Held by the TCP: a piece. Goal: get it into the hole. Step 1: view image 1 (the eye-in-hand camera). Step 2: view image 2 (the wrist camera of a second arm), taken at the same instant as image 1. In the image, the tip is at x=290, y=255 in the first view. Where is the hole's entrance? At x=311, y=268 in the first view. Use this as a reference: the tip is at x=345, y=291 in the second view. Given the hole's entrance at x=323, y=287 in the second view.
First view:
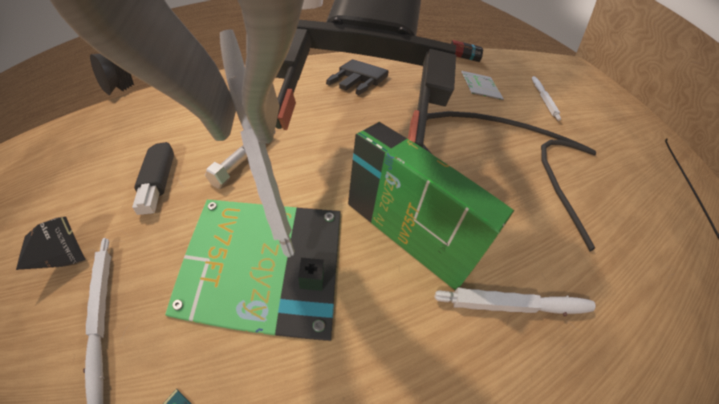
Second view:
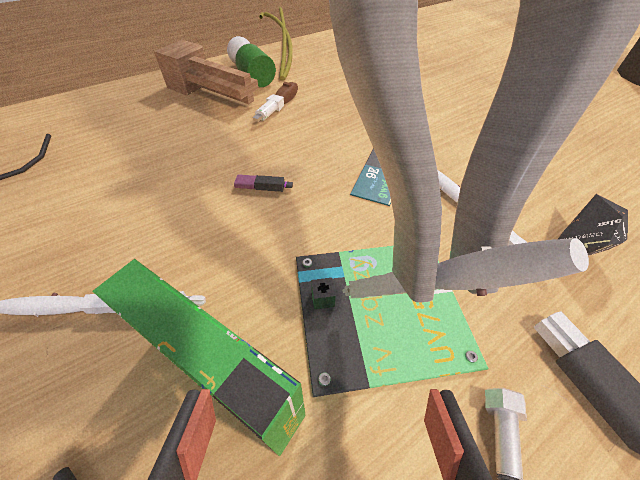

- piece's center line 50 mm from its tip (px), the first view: x=253, y=138
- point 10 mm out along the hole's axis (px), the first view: x=310, y=255
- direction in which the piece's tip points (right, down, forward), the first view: [0.21, 0.92, 0.34]
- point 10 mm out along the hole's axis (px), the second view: x=323, y=275
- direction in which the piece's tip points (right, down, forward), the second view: [-0.37, 0.22, 0.90]
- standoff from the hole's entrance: 2.0 mm
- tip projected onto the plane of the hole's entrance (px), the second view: x=345, y=293
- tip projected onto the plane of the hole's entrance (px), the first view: x=290, y=257

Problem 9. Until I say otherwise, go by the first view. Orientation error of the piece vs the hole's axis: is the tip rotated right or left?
right

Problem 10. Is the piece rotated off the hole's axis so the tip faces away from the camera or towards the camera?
towards

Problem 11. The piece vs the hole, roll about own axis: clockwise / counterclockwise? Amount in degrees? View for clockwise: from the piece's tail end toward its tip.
counterclockwise, 1°

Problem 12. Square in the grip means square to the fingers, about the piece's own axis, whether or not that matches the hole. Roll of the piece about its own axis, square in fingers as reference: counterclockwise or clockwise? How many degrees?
clockwise, 3°

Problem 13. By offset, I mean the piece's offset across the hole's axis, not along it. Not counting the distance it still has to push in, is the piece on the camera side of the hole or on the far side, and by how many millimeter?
On the far side, 6.1 mm.

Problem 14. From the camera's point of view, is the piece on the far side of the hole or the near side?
The far side
